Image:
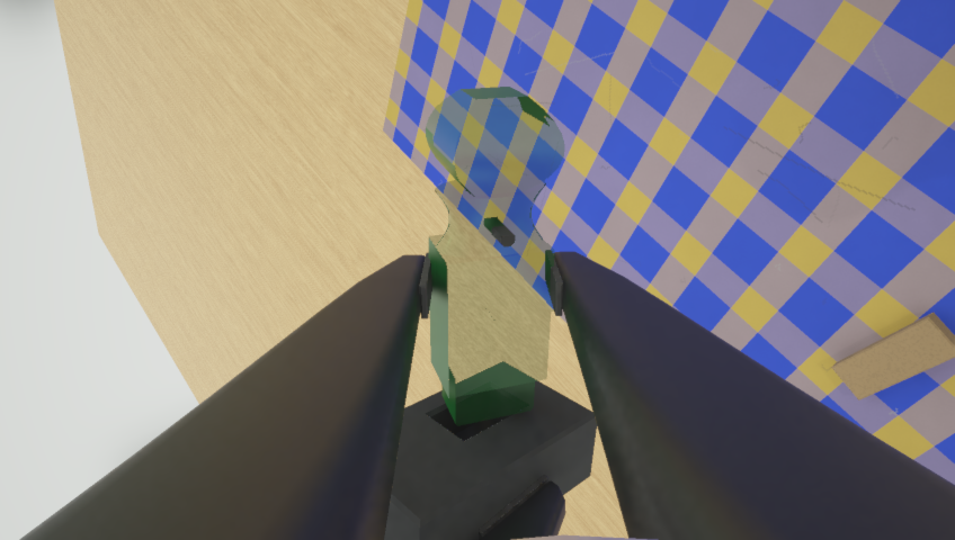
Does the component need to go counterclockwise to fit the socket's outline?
Yes
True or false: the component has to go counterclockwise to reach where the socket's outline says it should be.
True.
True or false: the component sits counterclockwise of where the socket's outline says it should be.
False.
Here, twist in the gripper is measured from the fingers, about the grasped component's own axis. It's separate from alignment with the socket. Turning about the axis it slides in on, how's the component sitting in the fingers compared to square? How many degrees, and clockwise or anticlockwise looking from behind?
18.1 degrees anticlockwise
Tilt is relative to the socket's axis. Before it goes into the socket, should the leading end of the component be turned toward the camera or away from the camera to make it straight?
toward
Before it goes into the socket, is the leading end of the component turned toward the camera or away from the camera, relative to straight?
away
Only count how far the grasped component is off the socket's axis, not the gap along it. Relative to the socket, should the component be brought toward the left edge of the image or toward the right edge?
It should be brought toward the left edge.
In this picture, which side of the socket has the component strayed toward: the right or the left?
It has strayed toward the right.
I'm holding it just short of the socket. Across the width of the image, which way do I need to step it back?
To the left.
